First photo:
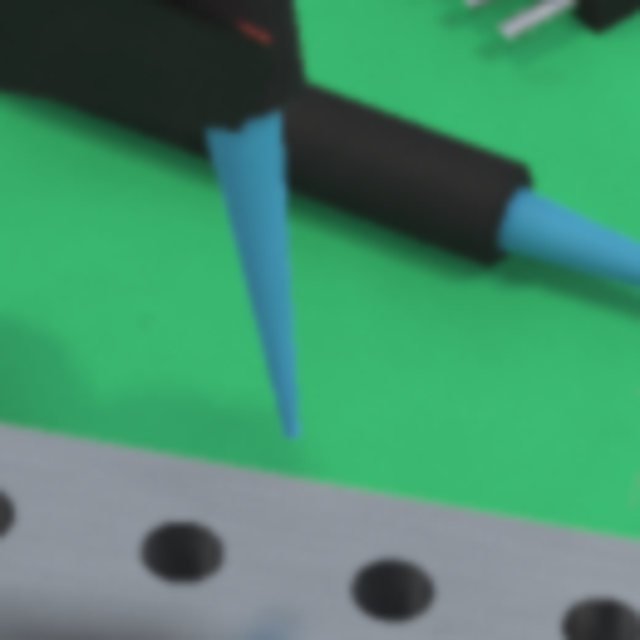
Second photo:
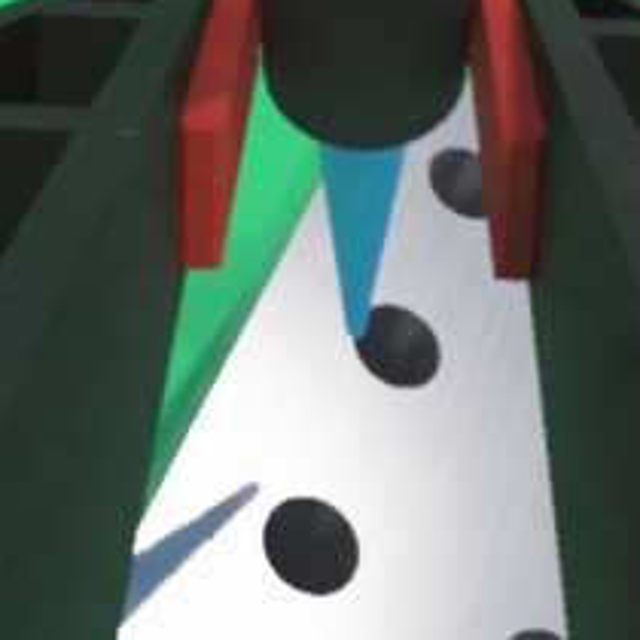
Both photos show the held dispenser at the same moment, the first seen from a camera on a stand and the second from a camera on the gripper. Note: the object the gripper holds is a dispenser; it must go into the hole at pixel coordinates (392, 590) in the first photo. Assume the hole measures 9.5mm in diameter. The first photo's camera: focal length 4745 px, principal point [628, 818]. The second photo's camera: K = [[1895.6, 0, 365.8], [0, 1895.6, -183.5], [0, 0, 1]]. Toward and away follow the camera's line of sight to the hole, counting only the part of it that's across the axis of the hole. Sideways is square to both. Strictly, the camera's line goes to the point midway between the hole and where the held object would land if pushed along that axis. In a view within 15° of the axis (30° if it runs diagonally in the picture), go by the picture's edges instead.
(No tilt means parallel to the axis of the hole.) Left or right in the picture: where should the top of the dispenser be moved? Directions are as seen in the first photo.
Right
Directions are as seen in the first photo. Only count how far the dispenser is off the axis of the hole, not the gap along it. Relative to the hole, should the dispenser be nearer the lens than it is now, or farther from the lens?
Nearer
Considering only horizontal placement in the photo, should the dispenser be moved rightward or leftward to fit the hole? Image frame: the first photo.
It should be moved rightward.
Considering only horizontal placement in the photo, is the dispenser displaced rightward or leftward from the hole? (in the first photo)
It's displaced leftward.
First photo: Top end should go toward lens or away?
toward
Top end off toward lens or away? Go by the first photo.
away
